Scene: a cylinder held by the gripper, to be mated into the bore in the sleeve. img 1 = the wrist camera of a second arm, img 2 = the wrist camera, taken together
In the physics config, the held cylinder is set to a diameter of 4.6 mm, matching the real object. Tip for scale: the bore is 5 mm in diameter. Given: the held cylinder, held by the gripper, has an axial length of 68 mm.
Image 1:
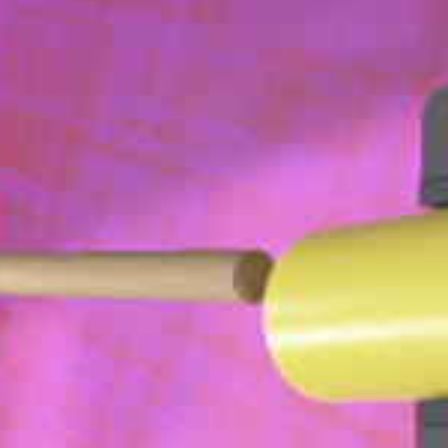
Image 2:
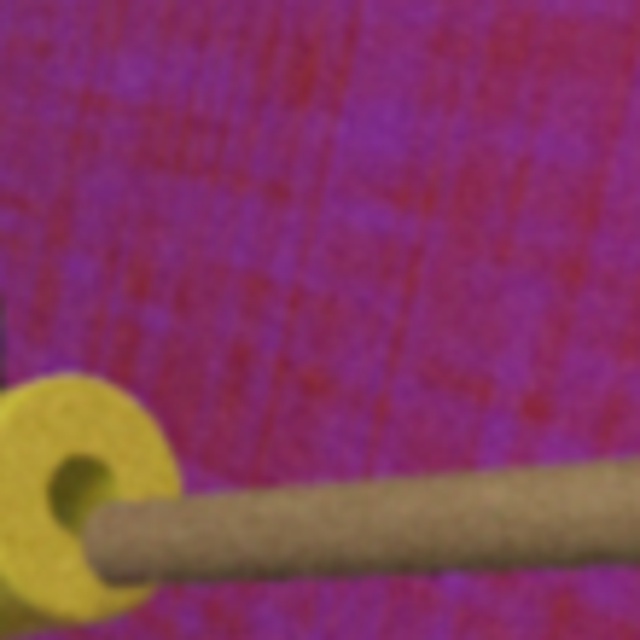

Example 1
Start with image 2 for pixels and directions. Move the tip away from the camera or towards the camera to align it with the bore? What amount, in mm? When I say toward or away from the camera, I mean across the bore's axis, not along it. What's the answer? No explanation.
away, 3 mm

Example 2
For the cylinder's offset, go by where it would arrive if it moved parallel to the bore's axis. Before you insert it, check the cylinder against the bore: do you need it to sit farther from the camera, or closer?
Farther

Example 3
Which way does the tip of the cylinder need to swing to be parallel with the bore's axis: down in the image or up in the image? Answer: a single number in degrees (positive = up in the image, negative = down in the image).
-7

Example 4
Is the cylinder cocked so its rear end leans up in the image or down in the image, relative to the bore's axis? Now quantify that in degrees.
down, 7°

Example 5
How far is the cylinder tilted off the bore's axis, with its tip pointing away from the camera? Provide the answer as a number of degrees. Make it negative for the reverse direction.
-1

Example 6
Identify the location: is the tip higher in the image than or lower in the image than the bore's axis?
lower

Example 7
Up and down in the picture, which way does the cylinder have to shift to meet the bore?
Up
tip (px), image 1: (260, 276)
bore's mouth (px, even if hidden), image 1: (326, 315)
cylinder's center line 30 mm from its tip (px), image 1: (54, 274)
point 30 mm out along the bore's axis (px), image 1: (88, 337)
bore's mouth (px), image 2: (84, 497)
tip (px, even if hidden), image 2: (109, 544)
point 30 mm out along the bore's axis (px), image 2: (463, 390)
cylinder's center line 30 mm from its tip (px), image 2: (534, 518)
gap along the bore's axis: 5 mm
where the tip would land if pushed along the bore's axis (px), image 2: (55, 558)
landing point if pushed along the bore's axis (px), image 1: (307, 270)

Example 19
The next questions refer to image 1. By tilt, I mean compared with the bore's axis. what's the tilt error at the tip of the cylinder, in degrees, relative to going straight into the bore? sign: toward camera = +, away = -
+3°

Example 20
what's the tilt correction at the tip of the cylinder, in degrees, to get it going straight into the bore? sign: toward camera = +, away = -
-3°
